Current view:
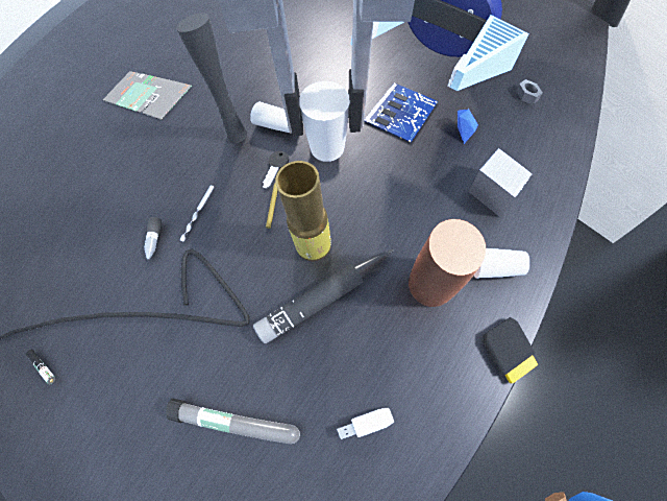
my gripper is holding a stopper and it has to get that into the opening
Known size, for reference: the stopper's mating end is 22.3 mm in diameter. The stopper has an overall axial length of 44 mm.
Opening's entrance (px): (297, 178)
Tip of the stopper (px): (327, 146)
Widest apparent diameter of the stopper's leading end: 34 px
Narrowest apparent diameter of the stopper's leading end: 28 px
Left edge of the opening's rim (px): (277, 182)
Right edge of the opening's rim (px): (316, 175)
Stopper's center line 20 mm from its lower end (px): (326, 127)
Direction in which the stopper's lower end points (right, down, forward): [0.02, 0.26, 0.97]
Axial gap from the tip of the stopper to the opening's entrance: 10.1 mm
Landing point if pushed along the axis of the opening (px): (328, 157)
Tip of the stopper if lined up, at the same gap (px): (294, 168)
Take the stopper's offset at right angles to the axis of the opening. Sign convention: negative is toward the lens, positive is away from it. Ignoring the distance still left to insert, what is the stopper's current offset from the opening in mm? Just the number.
11.5
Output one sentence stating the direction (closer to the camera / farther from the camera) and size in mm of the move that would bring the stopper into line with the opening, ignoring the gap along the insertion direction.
Move it 11.5 mm closer to the camera.
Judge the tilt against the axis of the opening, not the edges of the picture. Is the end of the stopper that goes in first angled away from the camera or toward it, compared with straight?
away
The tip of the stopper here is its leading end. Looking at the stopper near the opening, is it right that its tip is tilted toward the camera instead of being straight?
No
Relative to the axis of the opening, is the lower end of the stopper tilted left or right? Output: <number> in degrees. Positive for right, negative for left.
0
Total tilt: 8°
